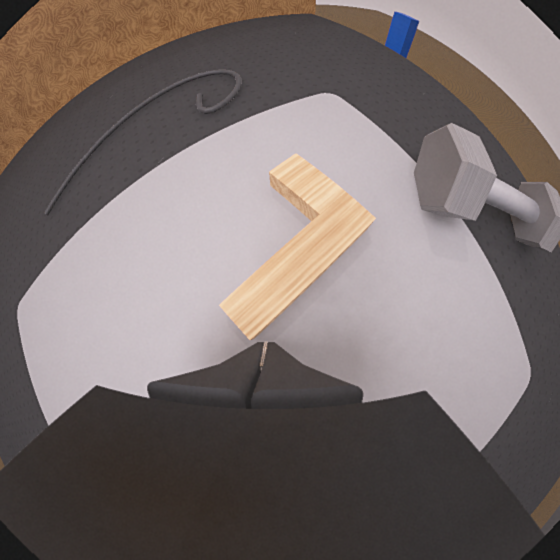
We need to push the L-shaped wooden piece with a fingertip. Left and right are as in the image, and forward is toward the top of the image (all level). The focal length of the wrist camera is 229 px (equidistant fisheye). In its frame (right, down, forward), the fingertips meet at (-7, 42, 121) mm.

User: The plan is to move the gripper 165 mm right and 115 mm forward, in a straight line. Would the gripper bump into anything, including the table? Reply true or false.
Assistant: true
